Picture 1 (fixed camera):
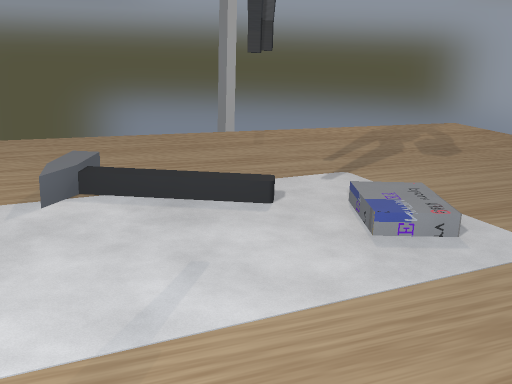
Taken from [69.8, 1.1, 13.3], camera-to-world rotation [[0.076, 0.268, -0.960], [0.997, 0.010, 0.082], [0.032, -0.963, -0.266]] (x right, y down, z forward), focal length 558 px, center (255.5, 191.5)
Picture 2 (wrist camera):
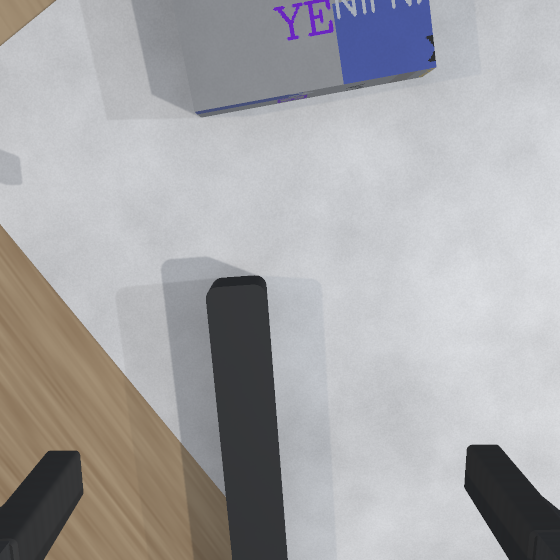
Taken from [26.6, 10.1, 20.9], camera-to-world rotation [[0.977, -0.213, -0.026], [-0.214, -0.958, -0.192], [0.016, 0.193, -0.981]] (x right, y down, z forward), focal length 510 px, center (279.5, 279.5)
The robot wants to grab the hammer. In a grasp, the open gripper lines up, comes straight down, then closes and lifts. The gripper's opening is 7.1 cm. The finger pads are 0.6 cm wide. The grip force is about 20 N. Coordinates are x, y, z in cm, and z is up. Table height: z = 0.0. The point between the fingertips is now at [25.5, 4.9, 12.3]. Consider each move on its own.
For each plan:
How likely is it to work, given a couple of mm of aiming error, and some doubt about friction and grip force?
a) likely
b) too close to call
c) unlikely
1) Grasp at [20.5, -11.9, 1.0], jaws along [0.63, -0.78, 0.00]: c
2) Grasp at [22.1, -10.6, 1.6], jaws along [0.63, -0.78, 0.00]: b
